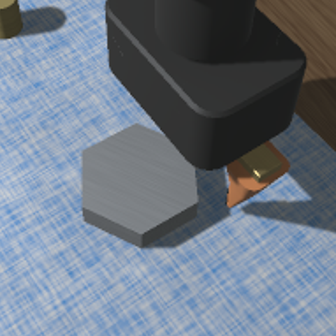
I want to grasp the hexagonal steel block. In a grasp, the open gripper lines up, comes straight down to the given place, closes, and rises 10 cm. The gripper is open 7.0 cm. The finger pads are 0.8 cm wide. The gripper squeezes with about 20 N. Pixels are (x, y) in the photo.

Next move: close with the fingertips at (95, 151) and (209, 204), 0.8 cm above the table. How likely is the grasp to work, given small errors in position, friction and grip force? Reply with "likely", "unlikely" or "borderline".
unlikely
